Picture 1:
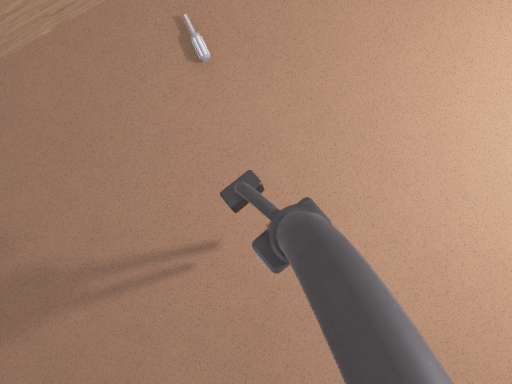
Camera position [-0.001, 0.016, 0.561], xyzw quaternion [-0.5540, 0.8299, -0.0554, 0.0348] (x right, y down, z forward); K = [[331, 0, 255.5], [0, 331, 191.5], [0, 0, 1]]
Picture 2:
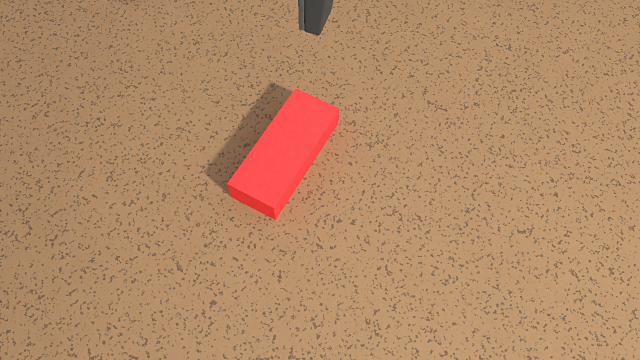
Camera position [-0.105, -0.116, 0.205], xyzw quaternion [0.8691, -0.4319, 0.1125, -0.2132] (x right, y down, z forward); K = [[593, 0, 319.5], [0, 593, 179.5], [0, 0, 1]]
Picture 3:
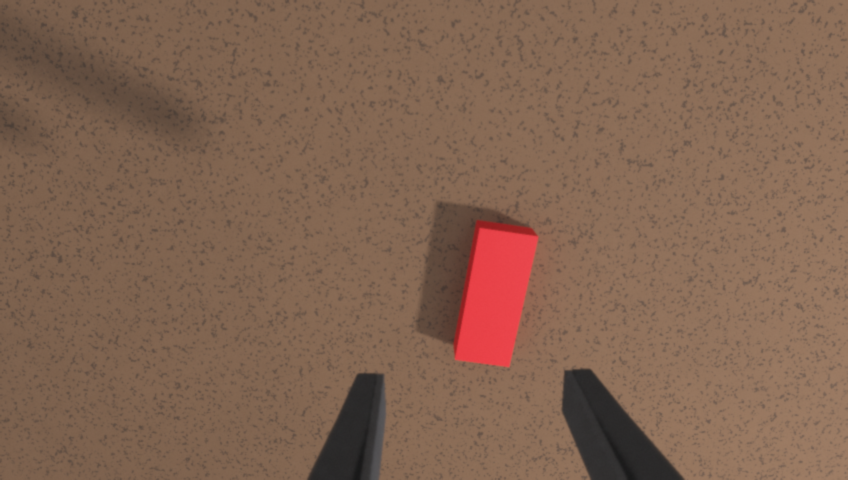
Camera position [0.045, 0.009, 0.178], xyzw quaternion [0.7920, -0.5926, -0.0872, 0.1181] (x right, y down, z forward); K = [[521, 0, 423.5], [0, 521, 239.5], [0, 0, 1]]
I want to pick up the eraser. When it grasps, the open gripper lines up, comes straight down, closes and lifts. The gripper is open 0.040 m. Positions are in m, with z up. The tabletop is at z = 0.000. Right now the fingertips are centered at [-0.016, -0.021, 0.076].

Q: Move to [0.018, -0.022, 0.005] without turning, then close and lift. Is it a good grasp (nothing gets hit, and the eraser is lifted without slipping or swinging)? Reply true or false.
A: false
